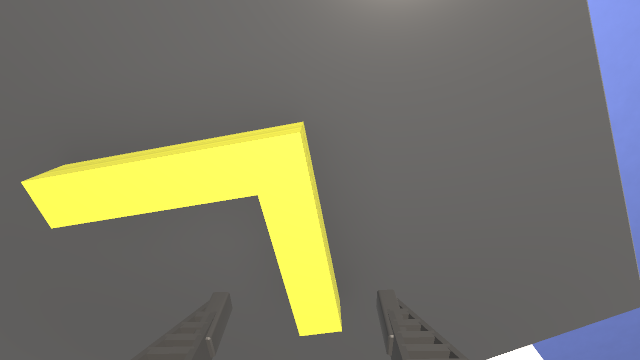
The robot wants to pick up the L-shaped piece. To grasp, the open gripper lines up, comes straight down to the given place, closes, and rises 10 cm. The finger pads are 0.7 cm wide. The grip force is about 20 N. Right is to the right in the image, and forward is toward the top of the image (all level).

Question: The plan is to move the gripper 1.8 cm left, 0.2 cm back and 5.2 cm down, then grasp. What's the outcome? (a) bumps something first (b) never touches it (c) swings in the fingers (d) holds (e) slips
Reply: d
